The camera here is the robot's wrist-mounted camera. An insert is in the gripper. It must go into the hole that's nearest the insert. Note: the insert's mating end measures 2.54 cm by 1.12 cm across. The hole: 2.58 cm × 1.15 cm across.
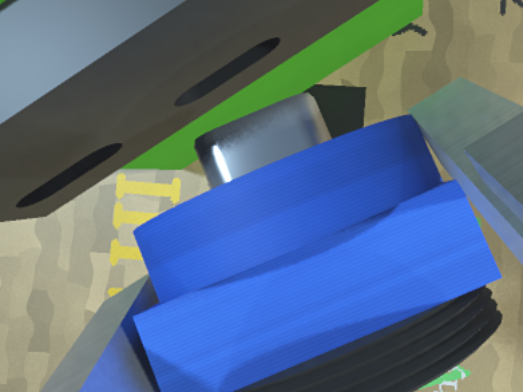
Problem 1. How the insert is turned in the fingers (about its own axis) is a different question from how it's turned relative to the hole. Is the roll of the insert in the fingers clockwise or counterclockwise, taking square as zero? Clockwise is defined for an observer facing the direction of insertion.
Clockwise
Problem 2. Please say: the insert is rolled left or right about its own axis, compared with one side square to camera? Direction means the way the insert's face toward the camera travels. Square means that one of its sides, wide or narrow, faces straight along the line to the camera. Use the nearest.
Left
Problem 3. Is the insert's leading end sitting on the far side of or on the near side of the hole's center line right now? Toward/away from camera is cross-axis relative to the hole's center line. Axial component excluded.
Near side
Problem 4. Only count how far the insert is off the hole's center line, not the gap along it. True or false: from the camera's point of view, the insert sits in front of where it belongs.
True
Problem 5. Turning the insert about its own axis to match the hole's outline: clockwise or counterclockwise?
Counterclockwise
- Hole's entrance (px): (227, 72)
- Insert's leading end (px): (252, 117)
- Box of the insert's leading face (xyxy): [194, 92, 308, 141]
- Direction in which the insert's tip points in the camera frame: [-0.39, -0.91, 0.12]
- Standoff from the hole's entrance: 11.6 mm
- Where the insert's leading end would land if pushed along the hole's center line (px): (221, 67)
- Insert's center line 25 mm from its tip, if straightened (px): (319, 227)
